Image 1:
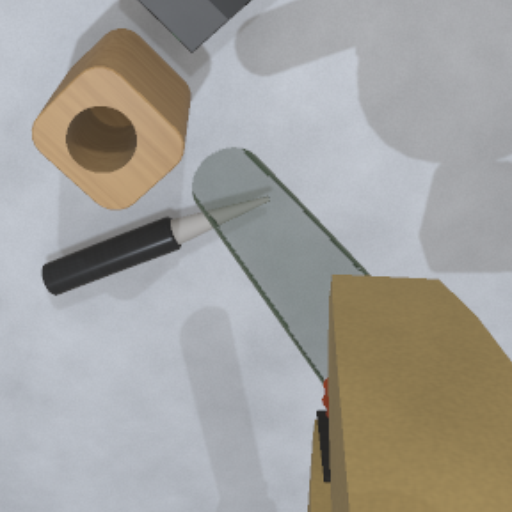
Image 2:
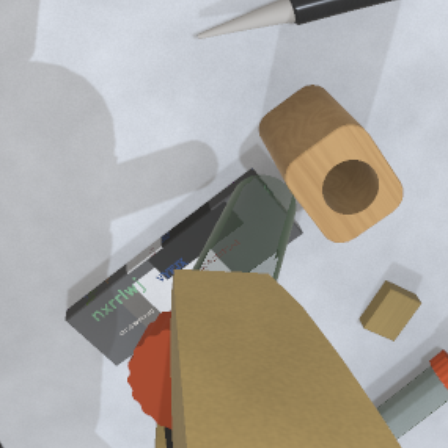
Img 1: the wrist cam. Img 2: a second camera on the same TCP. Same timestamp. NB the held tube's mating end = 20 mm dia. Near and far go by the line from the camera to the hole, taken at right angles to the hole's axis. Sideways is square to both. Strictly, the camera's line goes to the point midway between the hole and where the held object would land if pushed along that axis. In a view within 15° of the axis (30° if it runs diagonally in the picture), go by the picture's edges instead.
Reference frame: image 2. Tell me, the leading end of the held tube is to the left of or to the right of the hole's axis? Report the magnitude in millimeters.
Left, 27 mm
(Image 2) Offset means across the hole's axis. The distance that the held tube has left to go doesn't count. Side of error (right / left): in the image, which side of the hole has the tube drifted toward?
Left
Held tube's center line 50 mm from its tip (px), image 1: (305, 276)
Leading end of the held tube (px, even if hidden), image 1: (227, 181)
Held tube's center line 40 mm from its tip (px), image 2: (241, 260)
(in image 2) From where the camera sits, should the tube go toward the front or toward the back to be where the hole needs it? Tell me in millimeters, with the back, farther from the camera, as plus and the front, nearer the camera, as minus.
+24 mm
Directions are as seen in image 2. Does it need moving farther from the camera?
Yes.
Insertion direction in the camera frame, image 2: [0.00, -0.57, 0.82]
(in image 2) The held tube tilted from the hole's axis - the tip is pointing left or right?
Right
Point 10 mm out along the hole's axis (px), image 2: (359, 199)
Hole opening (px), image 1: (101, 140)
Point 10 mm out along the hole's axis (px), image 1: (96, 152)
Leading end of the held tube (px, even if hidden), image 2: (263, 204)
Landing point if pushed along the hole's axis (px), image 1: (227, 147)
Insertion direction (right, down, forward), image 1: [-0.06, -0.57, 0.82]
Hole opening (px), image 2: (350, 187)
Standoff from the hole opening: 26 mm
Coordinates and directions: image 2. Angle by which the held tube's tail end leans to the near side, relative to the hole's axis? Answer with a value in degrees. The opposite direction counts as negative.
12
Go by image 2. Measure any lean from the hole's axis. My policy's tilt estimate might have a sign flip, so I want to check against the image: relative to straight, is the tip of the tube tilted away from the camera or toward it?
The tip is tilted away from the camera.
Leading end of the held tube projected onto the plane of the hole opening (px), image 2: (250, 173)
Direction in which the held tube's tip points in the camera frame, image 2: [0.32, -0.51, 0.80]
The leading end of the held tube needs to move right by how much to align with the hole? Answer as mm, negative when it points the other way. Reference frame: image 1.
-36
